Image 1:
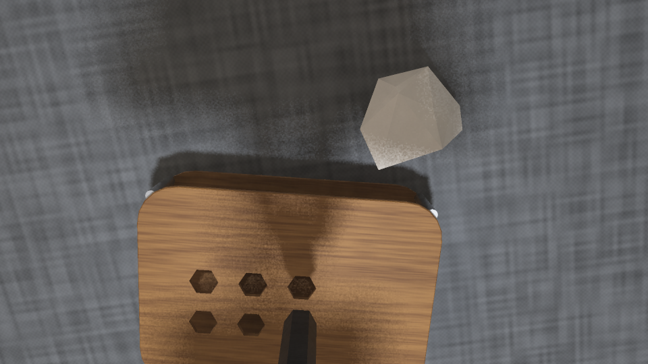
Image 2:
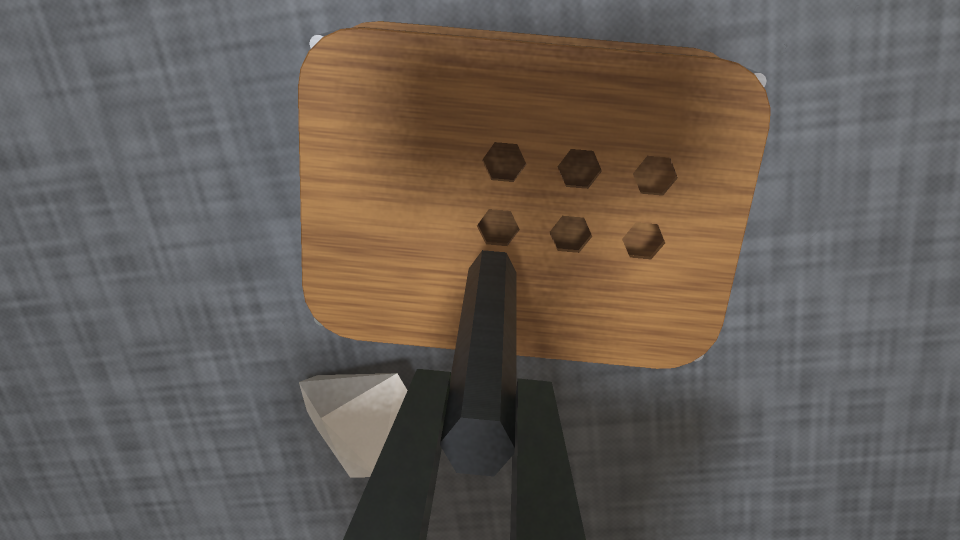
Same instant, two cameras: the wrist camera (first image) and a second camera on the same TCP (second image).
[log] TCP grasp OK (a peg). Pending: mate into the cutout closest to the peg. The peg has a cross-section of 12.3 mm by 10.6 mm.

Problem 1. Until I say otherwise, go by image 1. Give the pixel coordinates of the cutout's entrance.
[301, 287]
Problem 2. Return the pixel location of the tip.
[300, 322]
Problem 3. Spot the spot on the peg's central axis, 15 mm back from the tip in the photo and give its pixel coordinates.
[298, 345]
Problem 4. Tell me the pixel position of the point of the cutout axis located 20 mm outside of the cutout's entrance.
[300, 310]
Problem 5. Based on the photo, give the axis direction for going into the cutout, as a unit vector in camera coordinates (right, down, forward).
[-0.01, -0.25, 0.97]
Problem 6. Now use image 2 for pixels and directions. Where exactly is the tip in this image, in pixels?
[492, 270]
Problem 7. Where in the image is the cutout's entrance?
[498, 227]
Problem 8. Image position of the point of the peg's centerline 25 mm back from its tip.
[488, 313]
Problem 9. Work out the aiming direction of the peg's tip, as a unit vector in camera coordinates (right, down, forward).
[0.05, -0.38, 0.92]
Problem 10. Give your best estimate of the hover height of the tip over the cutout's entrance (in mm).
31
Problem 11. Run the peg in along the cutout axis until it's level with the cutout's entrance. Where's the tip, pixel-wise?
[496, 230]
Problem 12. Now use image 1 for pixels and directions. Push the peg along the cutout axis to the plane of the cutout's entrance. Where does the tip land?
[302, 285]
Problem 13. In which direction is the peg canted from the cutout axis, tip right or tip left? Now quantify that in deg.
0°
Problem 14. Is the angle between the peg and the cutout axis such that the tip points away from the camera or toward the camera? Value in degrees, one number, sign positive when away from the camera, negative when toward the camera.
0
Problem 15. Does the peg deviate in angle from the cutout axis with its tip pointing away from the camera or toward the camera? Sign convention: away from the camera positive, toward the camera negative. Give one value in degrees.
0
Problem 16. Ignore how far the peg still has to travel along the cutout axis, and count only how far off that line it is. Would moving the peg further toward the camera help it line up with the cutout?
No
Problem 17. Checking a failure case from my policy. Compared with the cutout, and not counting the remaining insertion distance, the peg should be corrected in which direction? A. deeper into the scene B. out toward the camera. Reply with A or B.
A
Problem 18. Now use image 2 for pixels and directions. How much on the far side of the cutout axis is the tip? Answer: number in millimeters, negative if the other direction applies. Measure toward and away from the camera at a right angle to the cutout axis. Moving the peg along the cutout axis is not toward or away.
1
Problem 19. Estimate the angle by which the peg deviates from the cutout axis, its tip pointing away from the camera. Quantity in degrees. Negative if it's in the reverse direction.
0
